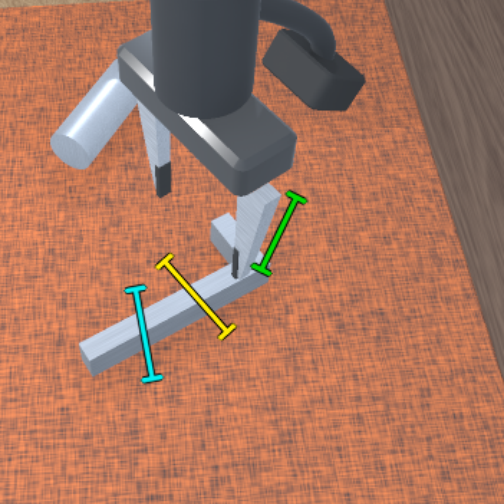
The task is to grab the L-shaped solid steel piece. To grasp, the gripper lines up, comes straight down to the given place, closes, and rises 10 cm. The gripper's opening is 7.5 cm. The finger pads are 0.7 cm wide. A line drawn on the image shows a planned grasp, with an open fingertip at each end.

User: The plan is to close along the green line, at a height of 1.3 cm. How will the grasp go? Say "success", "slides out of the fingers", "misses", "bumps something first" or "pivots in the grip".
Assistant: bumps something first
